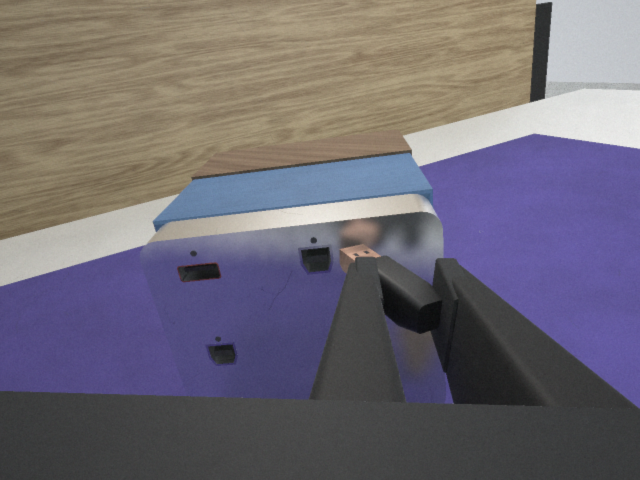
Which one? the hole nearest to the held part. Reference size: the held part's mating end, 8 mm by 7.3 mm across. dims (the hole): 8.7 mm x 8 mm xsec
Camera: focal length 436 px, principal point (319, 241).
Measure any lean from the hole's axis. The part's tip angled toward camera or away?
away

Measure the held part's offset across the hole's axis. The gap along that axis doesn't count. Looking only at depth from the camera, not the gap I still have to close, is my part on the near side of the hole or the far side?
It's on the near side.

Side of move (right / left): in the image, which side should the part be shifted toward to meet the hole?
Left

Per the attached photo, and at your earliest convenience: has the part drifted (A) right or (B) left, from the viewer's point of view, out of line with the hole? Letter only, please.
A

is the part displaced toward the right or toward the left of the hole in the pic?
toward the right

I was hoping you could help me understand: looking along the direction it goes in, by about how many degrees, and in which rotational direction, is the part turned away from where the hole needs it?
8° clockwise

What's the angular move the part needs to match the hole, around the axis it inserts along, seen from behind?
8 degrees counterclockwise

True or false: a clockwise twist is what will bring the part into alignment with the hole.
False

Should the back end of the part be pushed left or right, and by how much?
Left, 29°
